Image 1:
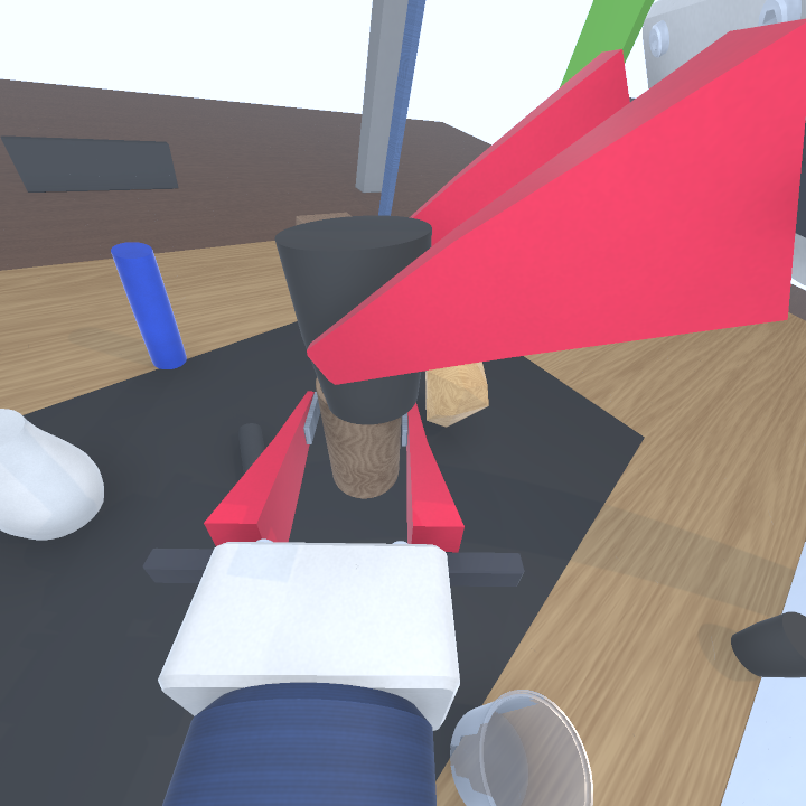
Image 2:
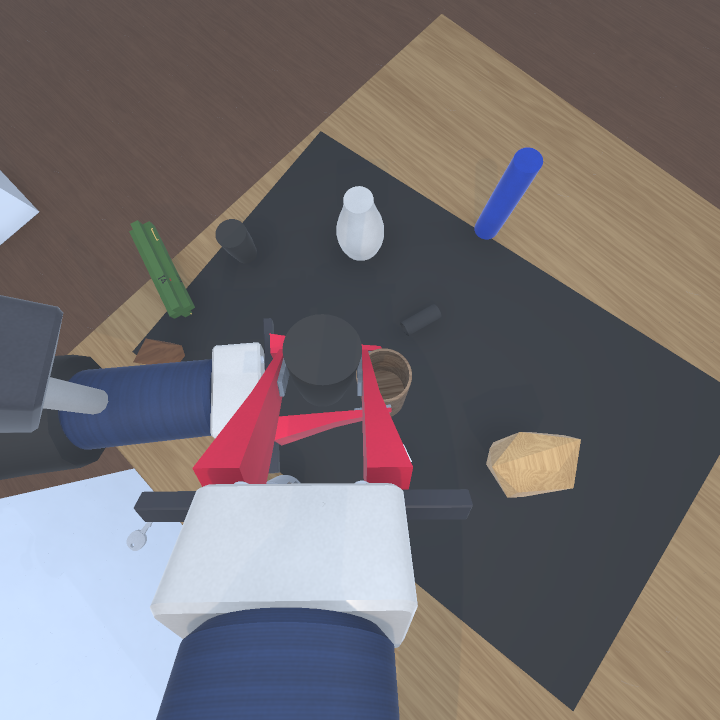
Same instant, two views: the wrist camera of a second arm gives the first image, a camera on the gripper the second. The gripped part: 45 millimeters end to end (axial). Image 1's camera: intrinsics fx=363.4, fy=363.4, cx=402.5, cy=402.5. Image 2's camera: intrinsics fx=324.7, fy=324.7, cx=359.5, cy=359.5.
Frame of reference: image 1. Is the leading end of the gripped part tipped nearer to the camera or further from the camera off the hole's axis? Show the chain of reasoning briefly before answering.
Leading end at [372, 395]
30 mm back along its center line: [361, 296]
If it were straight, that would be at [369, 306]
The difference has a component of 11.7 px further from the camera
At about 2.23 px/mm, that's 11.7 / 2.23 = 5.2 mm
Its tail end leans asin(5.2 / 30) = 10° that way, so its leading end points nearer to the camera
=> Nearer

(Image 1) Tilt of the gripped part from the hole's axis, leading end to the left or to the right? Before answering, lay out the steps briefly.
Leading end at [372, 395]
30 mm back along its center line: [361, 296]
If it were straight, that would be at [369, 306]
The difference has a component of 6.8 px to the left
At about 4.17 px/mm, that's 6.8 / 4.17 = 1.6 mm
Its tail end leans asin(1.6 / 30) = 3° that way, so its leading end points to the right
=> Right

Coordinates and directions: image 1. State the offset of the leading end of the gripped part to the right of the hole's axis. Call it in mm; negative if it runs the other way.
4.2

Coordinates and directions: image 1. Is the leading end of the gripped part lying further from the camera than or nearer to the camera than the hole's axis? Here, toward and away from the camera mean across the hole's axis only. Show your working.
Image 1: leading end at [372, 395], hole at [359, 379]
Image 2: leading end at [322, 383], hole at [383, 374]
Let g be the gap along the axis, d the offset away from image 1's camera, and s the offset to the right in image 1
s ≈ 4.2 mm
In image 1 it looks -4.9 mm out along the axis: 0.73 g + 0.68 d - 0.01 s = -4.9
In image 2 it looks -33.7 mm across the axis (right is positive): 0.95 d + 0.31 s = -33.7
Solving: g = 27.7 mm, d = -36.8 mm
=> Nearer
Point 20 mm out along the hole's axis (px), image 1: [356, 341]
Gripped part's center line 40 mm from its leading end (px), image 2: [322, 352]
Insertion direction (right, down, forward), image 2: [0.06, 0.32, 0.95]
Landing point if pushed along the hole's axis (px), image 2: [329, 394]
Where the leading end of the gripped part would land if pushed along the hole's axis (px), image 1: [374, 450]

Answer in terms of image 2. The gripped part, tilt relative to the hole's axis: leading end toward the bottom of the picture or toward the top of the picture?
Down

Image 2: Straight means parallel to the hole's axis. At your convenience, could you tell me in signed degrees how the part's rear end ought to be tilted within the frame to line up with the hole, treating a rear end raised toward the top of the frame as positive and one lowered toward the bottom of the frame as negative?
-5°

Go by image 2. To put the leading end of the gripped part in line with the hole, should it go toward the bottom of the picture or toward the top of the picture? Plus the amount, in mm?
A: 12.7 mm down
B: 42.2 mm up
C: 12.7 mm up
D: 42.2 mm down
C
